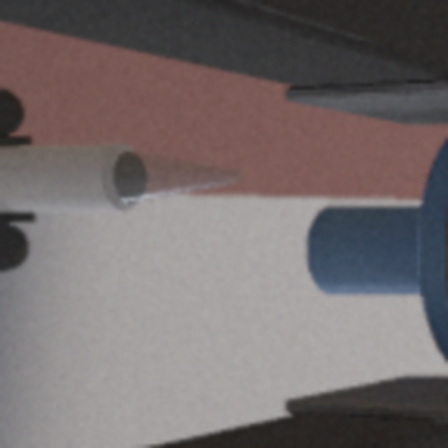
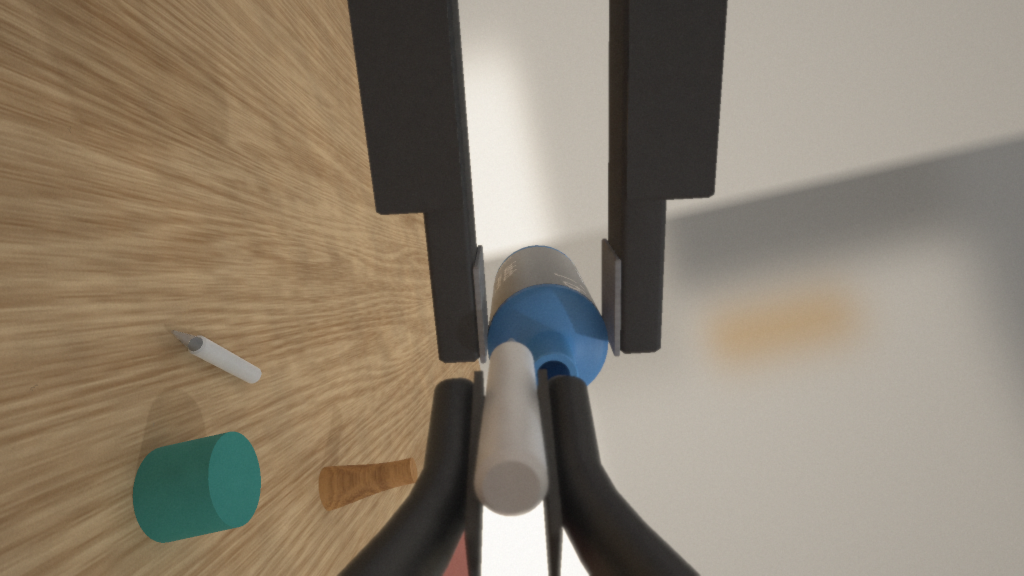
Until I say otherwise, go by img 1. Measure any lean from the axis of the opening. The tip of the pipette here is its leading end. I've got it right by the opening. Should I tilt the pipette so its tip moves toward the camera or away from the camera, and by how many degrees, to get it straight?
Tip toward the camera, 4°

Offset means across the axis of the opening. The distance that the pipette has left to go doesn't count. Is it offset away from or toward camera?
Toward

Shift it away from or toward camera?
Away

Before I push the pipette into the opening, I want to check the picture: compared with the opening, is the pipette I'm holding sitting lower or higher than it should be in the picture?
higher

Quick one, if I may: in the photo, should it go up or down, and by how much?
Down, 10.2 mm
